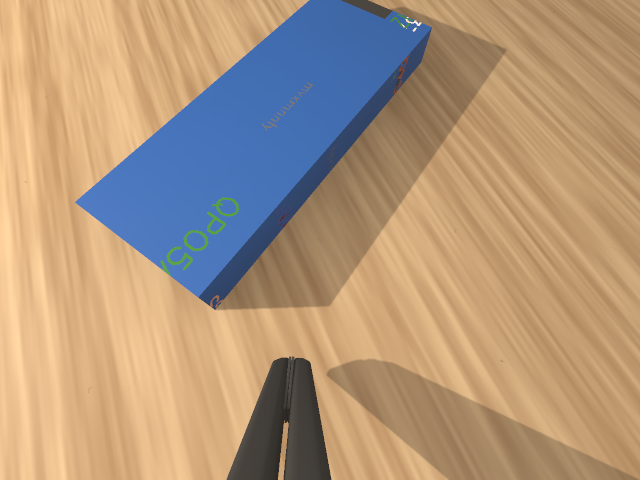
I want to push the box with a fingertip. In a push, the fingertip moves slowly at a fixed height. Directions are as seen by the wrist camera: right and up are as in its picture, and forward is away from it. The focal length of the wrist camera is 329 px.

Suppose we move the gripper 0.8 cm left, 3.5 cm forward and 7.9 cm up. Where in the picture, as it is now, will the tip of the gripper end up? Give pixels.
[282, 171]

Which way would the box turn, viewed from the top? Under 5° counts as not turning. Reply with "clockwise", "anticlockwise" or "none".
clockwise

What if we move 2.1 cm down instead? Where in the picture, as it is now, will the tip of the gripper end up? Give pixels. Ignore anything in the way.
[292, 420]
